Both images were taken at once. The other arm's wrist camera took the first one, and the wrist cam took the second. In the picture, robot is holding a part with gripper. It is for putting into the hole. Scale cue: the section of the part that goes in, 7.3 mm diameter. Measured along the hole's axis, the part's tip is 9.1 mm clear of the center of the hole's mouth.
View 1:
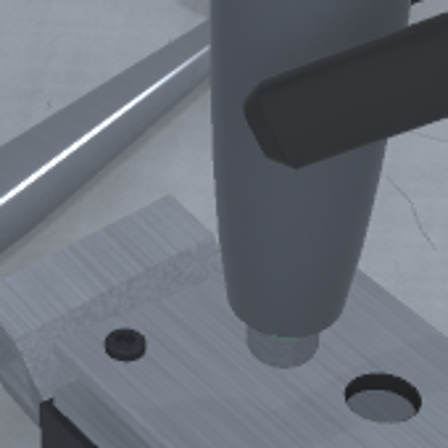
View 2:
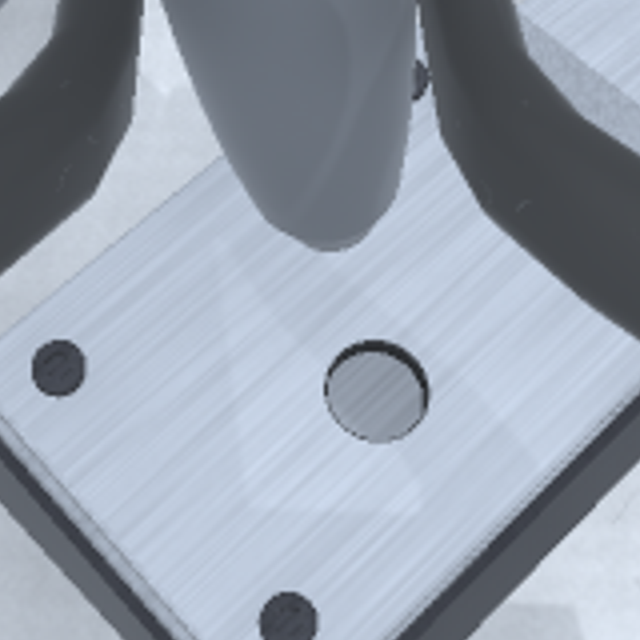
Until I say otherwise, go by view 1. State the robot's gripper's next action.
Swing the part's rear end 9.5 degrees away from the viewer, pivoting on its tip. Move the part 11.1 mm to the right and 4.6 mm away from the viewer. Then push it straight in.
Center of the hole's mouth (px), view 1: (383, 397)
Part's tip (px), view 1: (282, 342)
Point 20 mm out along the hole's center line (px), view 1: (408, 241)
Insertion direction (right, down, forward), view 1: [-0.14, 0.70, 0.70]
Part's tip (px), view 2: (331, 210)
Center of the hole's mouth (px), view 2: (377, 390)
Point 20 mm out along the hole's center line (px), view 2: (407, 294)
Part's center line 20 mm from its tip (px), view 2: (308, 86)
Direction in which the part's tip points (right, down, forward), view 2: [0.12, 0.53, 0.84]
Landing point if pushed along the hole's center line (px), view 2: (322, 256)
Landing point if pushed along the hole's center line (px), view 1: (275, 411)
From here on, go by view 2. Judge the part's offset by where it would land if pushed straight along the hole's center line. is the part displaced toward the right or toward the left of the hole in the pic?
toward the left
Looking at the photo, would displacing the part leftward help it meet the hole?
No
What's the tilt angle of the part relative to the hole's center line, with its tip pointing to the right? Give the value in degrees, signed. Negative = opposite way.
9.3
